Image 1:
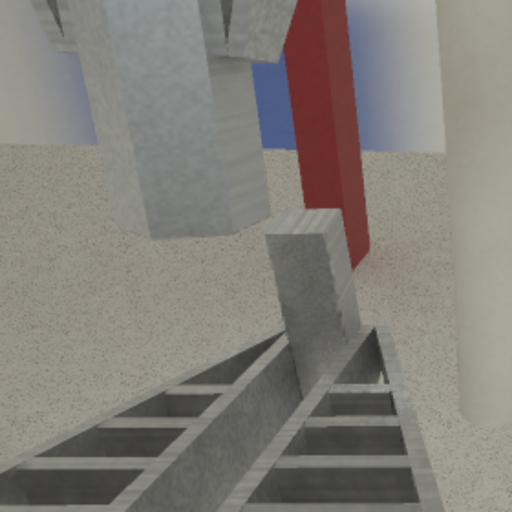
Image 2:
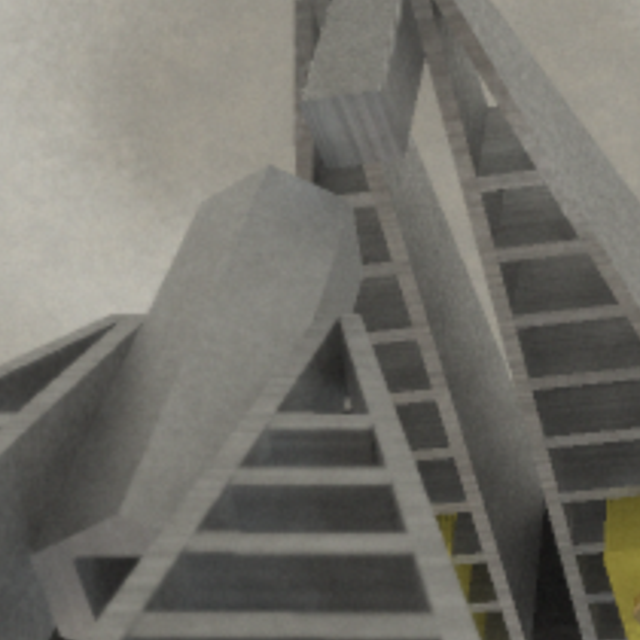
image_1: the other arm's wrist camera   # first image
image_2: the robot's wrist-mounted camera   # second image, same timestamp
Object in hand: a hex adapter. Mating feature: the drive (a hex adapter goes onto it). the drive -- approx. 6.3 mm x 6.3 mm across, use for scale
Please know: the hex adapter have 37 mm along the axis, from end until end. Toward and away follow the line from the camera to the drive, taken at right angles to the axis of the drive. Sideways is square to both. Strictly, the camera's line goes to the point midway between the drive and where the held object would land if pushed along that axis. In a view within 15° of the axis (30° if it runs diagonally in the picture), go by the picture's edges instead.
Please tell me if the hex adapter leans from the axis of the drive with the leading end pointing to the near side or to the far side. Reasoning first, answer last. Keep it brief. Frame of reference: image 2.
If it were straight, the hex adapter would be seen about 44° from end-on
It's seen about 36° from end-on
Its back end leans 44 - 36 = 8° to the near side, so its leading end points to the far side
Answer: Far side

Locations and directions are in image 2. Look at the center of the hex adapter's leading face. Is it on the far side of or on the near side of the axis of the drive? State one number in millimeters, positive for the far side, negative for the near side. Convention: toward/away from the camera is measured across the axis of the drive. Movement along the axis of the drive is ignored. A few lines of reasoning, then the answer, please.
Image 2: leading end at [284, 236], drive at [353, 130]
Image 1: leading end at [196, 223], drive at [302, 220]
Let g be the gap along the axis, d the offset away from image 2's camera, and s the offset to the right in image 2
s ≈ -2.8 mm
In image 2 it looks 9.2 mm out along the axis: 0.63 g + 0.78 d + 0.02 s = 9.2
In image 1 it looks 1.1 mm out along the axis: 0.93 g - 0.23 d - 0.28 s = 1.1
Solving: g = 2.7 mm, d = 9.7 mm
Answer: 9.7

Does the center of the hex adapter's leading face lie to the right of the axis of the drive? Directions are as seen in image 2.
No

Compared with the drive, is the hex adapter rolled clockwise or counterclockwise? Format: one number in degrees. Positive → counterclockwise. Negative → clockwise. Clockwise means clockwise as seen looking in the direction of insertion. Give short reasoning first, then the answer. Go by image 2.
Across its leading end, its midline runs from [210, 236] to [358, 236]
Matched to the drive, that would run from [214, 246] to [356, 226]
So it's rolled about 9° clockwise
Answer: -9

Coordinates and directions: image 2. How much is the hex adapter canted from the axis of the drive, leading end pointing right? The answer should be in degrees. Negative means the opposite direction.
3

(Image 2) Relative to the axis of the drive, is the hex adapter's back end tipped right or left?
Left
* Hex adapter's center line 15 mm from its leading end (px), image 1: [165, 48]
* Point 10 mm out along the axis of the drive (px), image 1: [282, 120]
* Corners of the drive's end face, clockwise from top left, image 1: [281, 209], [342, 208], [326, 233], [261, 234]
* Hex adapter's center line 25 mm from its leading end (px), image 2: [200, 455]
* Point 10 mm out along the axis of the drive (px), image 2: [330, 220]
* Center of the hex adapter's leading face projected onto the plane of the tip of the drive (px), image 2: [291, 213]
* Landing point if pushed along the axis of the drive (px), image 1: [203, 250]

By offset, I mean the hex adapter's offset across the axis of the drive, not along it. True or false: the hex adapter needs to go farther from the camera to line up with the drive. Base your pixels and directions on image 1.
True

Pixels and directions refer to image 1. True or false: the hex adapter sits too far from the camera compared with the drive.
False

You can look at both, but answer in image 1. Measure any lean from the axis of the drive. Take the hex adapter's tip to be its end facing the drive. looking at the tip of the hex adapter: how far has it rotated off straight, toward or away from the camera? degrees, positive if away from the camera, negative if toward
-7°

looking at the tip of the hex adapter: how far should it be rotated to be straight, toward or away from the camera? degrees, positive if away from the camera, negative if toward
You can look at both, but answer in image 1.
+7°
